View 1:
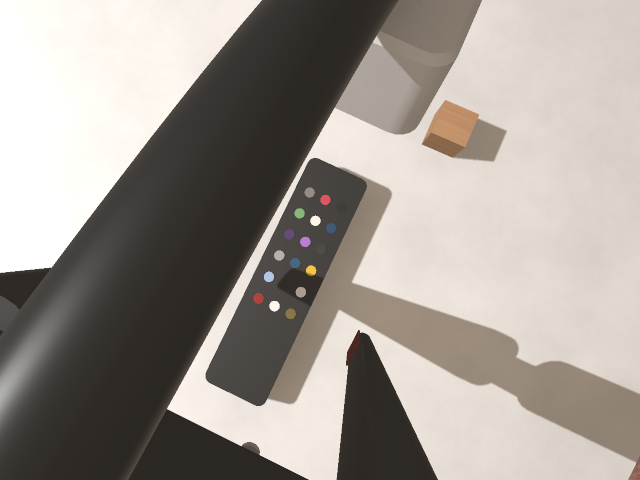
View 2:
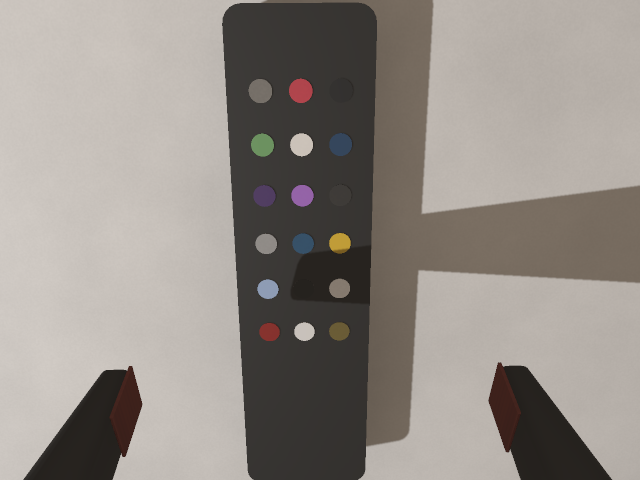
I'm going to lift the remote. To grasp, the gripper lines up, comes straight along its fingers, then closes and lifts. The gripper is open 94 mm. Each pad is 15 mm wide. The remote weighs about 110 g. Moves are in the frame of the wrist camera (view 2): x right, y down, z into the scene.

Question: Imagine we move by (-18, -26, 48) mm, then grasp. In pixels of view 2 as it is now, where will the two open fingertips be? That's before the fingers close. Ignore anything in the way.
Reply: (134, 274) and (399, 271)

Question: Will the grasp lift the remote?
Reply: Yes
